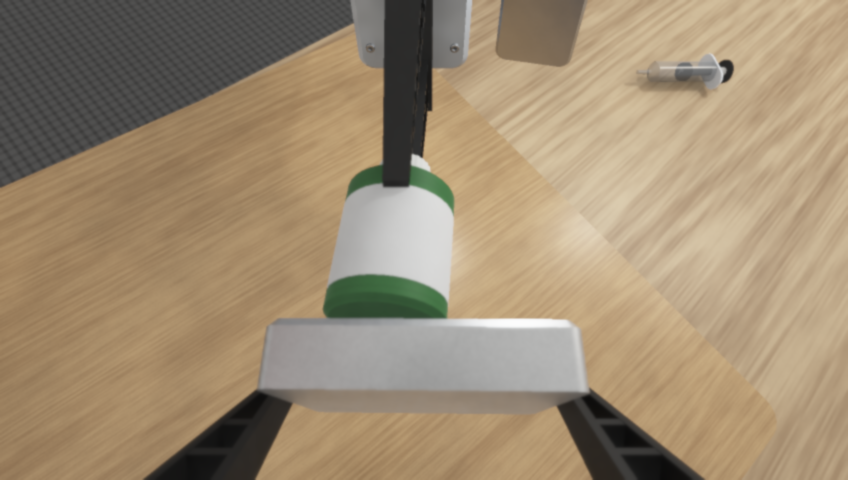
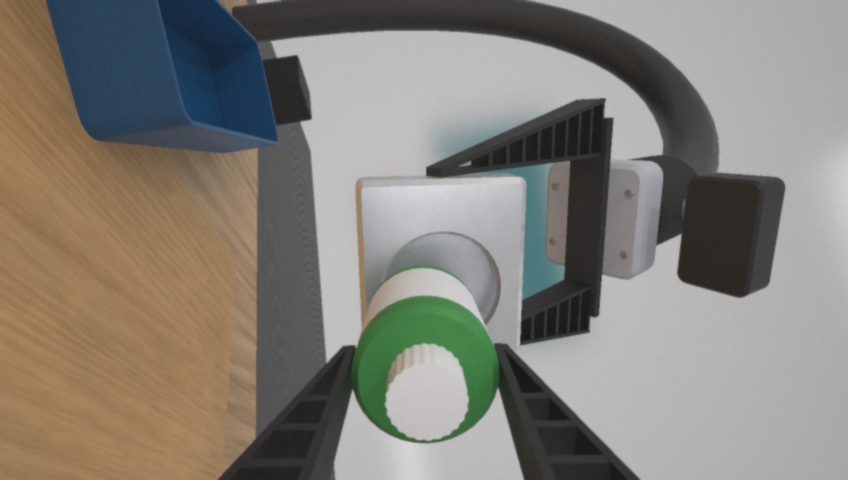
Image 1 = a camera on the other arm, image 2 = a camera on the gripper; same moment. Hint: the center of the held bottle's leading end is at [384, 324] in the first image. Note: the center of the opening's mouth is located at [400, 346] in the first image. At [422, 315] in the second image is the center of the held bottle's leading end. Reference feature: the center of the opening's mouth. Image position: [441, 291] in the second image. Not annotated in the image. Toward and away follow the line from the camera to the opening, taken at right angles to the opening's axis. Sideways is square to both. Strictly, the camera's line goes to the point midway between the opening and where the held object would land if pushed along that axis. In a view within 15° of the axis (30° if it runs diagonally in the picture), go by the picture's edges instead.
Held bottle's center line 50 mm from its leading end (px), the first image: [401, 196]
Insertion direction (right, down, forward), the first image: [-0.01, 0.91, -0.42]
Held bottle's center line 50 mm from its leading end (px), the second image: [425, 377]
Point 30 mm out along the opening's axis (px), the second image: [457, 322]
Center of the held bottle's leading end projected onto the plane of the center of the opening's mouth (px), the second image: [419, 307]
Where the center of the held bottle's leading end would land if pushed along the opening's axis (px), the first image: [382, 352]
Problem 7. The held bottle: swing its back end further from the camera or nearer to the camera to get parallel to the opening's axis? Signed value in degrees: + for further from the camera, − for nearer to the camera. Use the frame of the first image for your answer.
-6
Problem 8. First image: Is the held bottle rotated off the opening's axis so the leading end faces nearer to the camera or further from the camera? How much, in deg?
Nearer, 6°
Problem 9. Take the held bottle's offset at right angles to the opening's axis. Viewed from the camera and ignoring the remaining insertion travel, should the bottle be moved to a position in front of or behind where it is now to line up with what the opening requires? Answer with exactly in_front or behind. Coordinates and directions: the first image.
in_front
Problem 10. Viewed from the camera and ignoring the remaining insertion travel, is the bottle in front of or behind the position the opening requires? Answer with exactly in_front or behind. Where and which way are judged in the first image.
behind
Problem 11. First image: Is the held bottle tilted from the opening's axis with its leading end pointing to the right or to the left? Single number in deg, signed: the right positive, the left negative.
-5
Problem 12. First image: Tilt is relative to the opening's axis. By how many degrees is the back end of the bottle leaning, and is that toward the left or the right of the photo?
5°, toward the right.
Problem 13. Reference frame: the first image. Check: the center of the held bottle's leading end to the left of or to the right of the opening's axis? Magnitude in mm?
Left, 5 mm
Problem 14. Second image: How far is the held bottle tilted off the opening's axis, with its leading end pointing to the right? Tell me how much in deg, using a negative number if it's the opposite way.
5
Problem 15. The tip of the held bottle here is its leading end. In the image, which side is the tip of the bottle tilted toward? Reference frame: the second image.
Right
